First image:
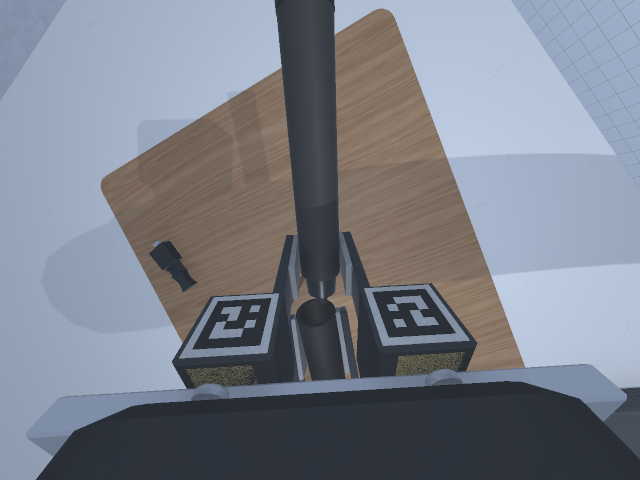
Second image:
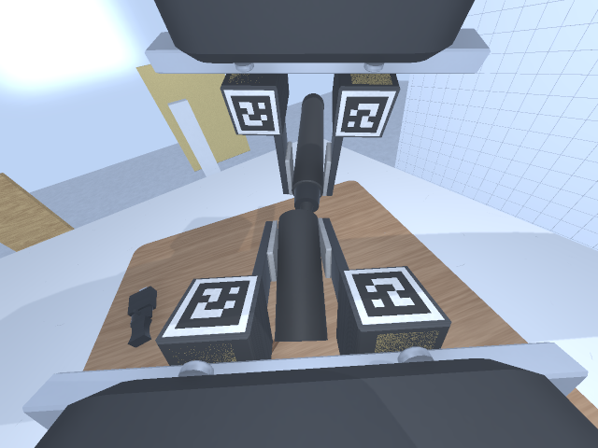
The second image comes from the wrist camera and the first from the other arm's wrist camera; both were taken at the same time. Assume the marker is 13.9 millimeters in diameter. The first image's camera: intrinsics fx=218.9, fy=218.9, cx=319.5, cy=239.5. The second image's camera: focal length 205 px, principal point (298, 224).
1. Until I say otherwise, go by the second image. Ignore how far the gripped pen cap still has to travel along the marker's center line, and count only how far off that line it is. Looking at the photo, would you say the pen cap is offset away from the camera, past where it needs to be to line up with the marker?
No

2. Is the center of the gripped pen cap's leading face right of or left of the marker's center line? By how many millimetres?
3 mm left

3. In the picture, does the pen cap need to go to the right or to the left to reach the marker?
It needs to go to the right.

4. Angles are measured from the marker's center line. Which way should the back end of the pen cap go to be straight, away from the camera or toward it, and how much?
Toward the camera, 3 degrees.

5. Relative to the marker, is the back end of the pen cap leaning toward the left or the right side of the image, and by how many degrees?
Toward the right side, 5 degrees

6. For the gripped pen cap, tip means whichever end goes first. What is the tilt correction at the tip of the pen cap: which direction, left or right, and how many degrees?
Right, 5°
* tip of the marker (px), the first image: (322, 301)
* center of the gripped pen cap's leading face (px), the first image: (315, 311)
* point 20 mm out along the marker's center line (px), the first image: (324, 334)
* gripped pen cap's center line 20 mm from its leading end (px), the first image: (321, 341)
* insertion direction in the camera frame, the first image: [-0.05, -0.93, -0.36]
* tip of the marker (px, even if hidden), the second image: (305, 215)
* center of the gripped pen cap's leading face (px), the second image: (298, 219)
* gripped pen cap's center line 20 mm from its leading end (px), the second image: (299, 260)
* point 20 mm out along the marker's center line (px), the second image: (303, 253)
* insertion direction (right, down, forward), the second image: [0.07, -0.83, 0.56]
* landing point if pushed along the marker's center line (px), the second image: (298, 213)
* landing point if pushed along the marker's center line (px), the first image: (315, 304)

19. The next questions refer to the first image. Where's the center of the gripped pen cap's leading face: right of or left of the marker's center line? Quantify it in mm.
3 mm left

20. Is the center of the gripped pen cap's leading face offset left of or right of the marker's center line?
left
